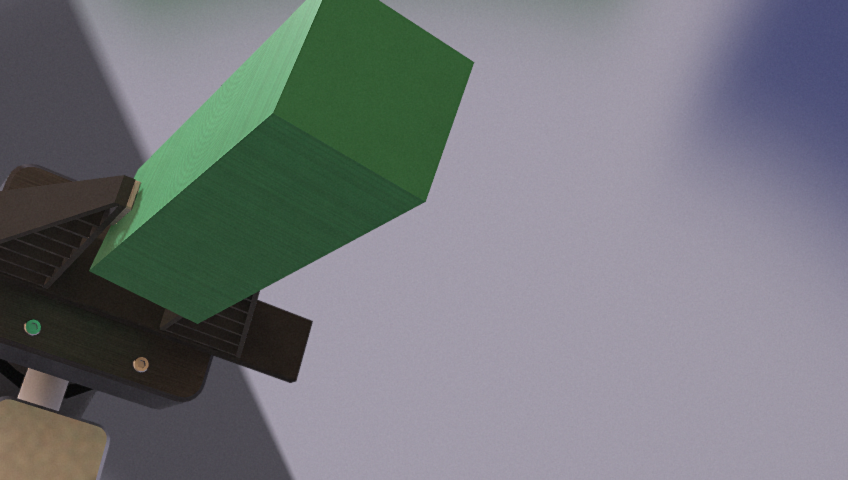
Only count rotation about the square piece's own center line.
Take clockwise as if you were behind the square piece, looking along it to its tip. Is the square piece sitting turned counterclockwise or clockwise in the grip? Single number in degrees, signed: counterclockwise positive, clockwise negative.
+6
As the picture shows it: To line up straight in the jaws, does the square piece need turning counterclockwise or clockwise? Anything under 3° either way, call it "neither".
counterclockwise
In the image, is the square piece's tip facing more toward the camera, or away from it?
toward
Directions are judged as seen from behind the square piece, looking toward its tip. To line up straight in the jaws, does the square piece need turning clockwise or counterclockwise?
clockwise
